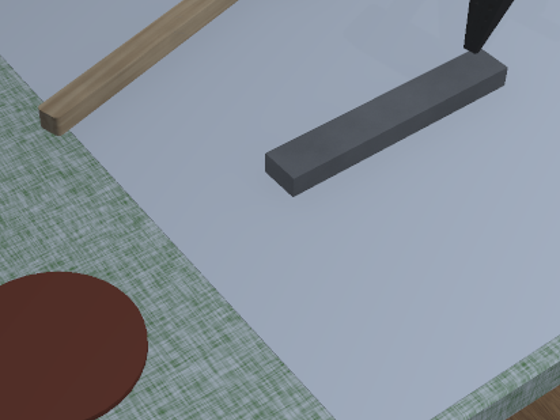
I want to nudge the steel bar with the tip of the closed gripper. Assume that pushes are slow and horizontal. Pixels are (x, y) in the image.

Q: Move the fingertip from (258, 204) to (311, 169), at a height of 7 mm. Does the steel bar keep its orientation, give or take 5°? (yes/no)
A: yes
